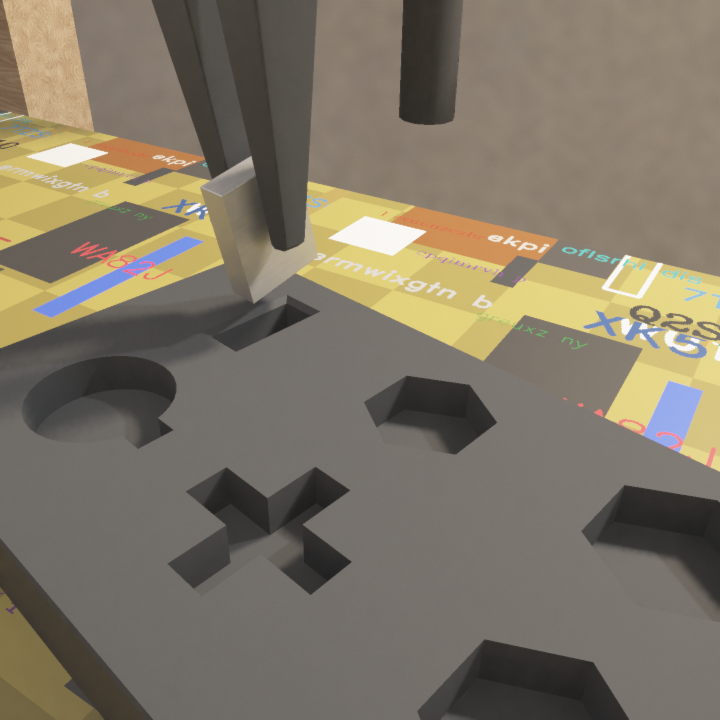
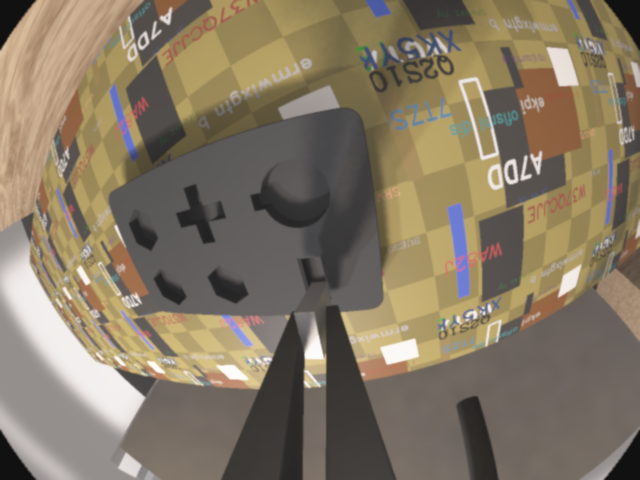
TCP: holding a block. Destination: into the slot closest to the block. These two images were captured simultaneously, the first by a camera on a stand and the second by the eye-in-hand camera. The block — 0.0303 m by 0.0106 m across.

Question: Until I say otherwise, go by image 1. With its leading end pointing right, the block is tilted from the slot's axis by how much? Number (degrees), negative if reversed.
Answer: 9.6

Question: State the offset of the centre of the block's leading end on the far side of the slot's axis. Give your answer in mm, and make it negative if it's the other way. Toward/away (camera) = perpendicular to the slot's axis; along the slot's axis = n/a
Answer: 10.9

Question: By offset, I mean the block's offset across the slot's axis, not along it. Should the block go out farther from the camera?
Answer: No

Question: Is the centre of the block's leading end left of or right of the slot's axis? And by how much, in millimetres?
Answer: Right, 5.6 mm

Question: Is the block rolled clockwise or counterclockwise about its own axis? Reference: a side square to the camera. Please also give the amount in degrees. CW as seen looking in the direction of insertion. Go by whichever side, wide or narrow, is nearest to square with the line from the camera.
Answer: Counterclockwise, 33.9°

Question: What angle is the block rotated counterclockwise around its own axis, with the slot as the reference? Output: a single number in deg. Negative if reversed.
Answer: 0.4

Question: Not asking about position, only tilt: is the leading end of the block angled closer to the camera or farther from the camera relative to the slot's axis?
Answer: Farther
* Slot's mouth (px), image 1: (262, 321)
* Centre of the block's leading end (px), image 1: (276, 274)
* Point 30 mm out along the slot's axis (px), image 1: (257, 239)
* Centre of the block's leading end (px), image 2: (323, 302)
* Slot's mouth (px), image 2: (315, 279)
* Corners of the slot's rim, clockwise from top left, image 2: (300, 260), (319, 257), (328, 297), (310, 298)
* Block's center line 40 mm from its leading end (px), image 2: (309, 336)
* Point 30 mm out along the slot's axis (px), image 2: (308, 308)
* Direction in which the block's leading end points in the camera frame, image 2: [0.19, -0.21, 0.96]
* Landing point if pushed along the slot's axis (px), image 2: (325, 291)
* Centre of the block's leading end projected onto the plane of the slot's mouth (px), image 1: (278, 305)

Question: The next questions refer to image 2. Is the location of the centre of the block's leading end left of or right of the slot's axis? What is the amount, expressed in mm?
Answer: Right, 8.5 mm

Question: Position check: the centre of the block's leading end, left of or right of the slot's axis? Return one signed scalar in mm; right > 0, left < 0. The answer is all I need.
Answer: 8.5

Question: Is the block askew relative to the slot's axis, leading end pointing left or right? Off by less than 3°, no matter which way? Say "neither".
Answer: Right

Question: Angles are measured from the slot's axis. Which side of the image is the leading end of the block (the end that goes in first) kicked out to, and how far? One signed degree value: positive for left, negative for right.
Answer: -6.2°
